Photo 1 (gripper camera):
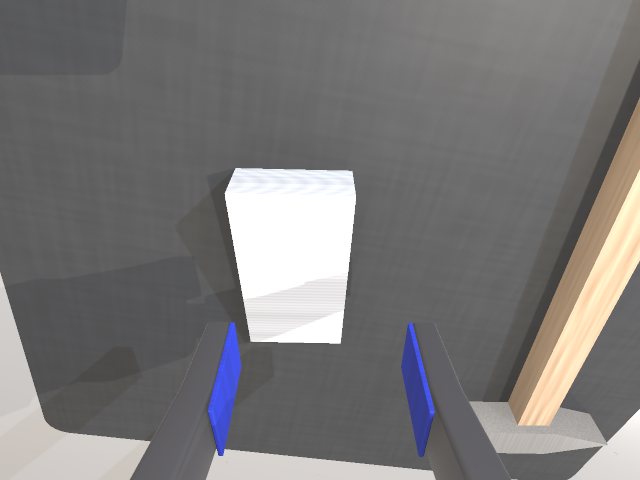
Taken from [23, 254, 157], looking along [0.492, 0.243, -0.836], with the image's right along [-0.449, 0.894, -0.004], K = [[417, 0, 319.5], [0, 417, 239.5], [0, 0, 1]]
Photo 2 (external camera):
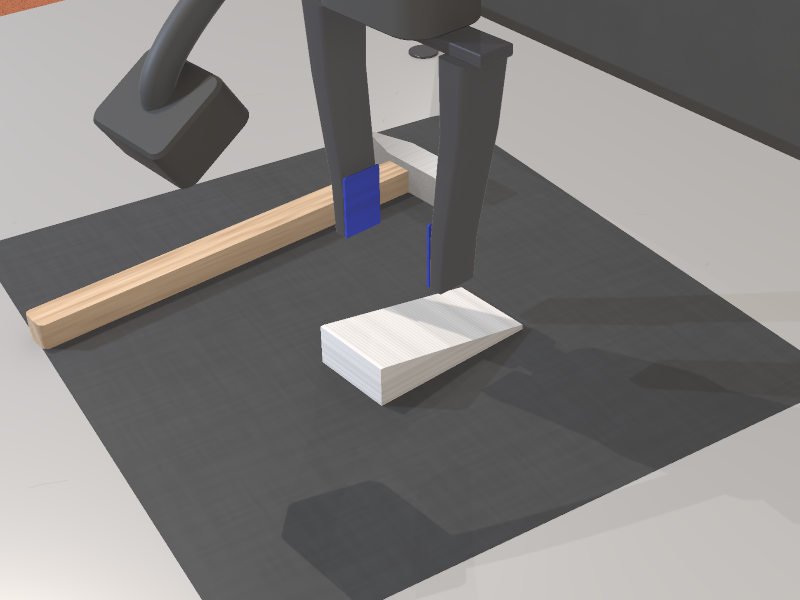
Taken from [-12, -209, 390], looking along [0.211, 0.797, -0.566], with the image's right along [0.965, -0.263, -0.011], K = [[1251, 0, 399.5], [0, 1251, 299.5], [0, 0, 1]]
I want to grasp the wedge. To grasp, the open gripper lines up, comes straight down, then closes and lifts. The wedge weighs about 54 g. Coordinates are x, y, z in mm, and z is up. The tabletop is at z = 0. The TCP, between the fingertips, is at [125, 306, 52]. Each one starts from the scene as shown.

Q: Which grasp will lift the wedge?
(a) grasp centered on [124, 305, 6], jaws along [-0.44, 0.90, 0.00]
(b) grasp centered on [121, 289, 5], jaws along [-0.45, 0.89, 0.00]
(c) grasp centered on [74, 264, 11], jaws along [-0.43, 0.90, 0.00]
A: (b)

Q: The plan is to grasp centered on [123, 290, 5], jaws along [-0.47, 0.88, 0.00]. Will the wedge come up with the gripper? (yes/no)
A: yes

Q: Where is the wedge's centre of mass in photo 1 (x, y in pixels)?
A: [293, 253]

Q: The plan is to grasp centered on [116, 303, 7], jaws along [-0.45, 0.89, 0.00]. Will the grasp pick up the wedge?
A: No.

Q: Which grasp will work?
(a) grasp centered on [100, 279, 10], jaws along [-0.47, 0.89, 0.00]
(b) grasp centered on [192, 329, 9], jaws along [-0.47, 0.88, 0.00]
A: (a)

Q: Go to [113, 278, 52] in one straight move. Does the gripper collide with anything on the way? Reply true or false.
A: false

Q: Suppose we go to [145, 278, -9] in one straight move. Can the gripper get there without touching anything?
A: No.

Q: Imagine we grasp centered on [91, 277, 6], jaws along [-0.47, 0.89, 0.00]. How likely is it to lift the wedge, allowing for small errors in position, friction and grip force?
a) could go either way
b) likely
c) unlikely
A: b

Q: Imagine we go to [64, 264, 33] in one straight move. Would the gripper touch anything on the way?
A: No

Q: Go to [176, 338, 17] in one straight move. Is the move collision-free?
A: Yes
